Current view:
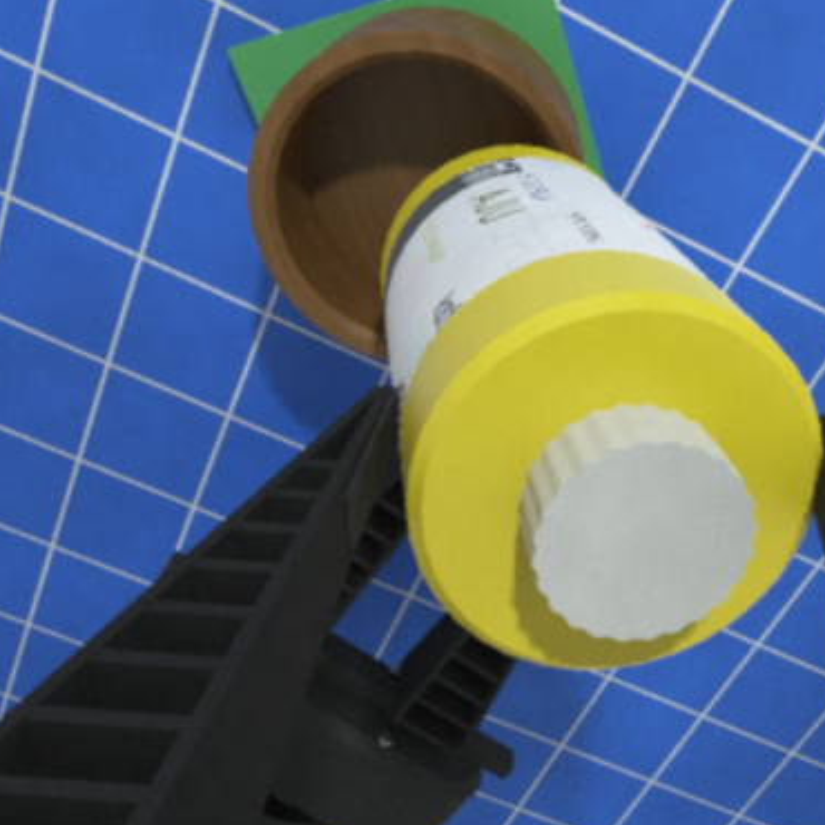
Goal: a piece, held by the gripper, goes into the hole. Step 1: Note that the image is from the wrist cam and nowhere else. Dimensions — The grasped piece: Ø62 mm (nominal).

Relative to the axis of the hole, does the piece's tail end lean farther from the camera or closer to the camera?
Closer

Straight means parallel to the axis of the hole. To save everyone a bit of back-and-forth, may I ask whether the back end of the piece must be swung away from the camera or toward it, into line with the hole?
Away

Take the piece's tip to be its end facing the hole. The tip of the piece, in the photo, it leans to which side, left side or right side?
left

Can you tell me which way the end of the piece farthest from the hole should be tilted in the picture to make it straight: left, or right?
Left

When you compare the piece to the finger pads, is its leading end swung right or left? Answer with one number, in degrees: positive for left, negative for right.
14

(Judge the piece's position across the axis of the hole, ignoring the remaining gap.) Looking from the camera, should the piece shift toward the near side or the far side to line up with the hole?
Near side

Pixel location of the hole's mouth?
(420, 211)

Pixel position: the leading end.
(512, 276)

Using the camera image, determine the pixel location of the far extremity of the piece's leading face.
(488, 386)

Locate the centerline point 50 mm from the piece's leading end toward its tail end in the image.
(548, 348)

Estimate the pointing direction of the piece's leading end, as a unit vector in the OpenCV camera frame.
[-0.20, -0.43, 0.88]

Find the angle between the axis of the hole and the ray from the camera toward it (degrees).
17°

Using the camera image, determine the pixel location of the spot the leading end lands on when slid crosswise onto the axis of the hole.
(413, 230)

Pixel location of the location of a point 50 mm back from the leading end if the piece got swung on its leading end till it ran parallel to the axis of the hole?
(506, 361)

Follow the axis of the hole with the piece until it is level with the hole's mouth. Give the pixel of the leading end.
(514, 255)
